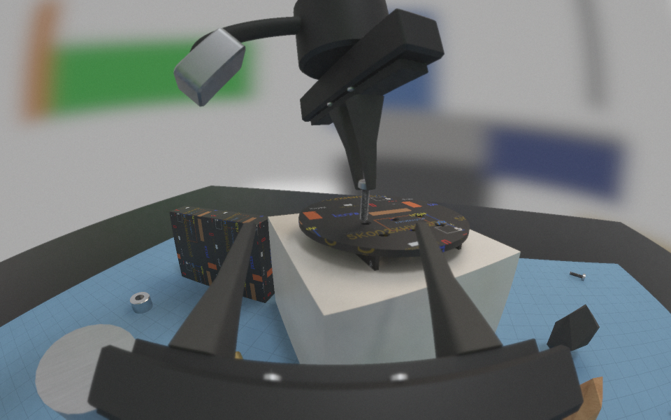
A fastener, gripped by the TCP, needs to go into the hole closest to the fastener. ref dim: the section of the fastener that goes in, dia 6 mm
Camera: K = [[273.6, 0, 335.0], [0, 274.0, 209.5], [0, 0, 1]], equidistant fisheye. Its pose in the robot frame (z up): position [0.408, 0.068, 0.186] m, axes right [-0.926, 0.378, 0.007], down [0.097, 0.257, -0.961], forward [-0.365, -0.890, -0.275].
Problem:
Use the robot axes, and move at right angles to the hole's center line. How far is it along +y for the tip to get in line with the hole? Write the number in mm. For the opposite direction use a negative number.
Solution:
-2

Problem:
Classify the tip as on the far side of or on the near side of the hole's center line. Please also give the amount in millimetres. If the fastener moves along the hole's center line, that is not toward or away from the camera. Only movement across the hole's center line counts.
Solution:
Can't tell exactly from this view: probably between 12 mm to the near side and 1 mm to the near side. A closer look or another angle would help.

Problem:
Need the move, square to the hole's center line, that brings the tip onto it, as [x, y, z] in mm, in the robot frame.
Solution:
[-2.8, -1.9, 0.0]

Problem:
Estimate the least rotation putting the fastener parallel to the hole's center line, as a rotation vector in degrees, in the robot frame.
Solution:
[6, 0, 0]
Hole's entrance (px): [365, 222]
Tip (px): [363, 219]
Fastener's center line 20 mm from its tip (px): [365, 193]
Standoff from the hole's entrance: 4 mm
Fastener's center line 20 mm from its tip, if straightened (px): [364, 192]
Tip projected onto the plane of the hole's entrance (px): [363, 224]
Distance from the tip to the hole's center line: 3 mm
